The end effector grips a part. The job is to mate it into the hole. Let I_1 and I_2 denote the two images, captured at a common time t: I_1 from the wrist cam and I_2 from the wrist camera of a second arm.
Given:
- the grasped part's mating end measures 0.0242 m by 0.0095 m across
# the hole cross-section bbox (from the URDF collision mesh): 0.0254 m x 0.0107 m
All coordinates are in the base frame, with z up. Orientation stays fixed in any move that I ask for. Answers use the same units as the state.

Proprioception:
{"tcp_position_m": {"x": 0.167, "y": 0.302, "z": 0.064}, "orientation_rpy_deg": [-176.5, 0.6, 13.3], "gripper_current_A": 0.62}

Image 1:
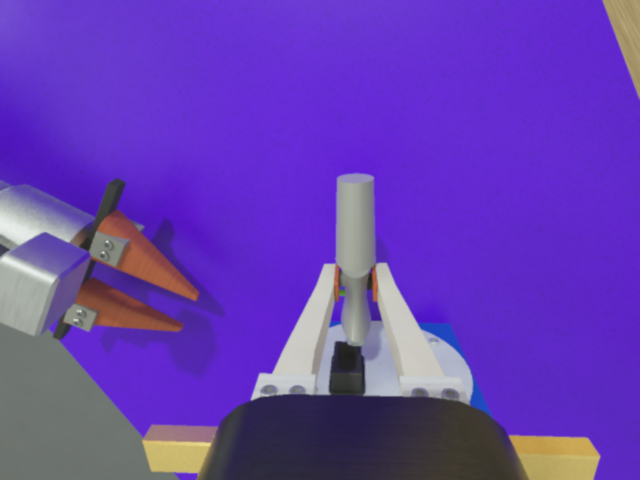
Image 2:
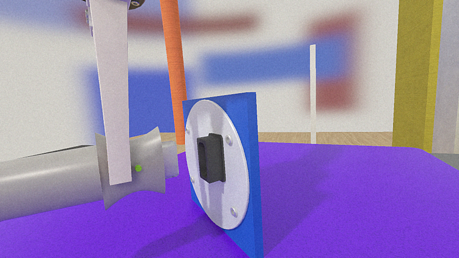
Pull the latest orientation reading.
[-176.5, 0.6, 13.3]
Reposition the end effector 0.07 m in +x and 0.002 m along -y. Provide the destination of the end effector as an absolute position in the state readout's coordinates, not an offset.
{"x": 0.237, "y": 0.300, "z": 0.064}
